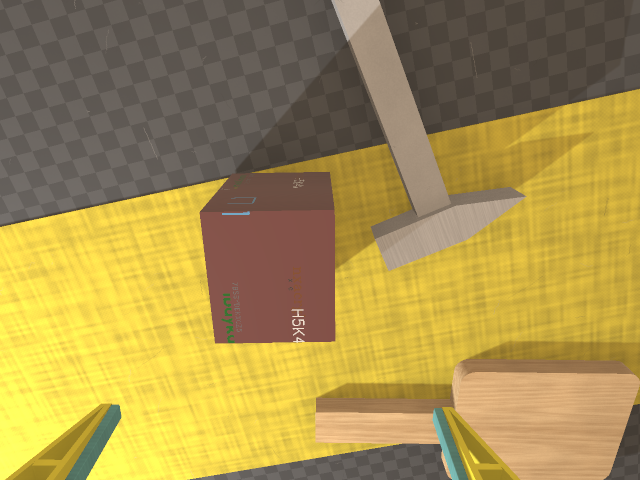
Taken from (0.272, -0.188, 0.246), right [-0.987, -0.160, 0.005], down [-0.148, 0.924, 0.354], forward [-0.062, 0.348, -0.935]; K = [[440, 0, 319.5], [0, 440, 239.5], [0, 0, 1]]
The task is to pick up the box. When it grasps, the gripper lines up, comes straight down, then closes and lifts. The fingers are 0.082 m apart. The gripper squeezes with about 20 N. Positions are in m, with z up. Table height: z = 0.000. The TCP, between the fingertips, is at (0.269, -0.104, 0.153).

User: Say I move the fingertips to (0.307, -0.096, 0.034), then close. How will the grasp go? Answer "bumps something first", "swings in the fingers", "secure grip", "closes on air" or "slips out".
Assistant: bumps something first

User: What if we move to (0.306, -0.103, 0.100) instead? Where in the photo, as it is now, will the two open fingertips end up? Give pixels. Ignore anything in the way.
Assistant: (79, 297) and (300, 300)
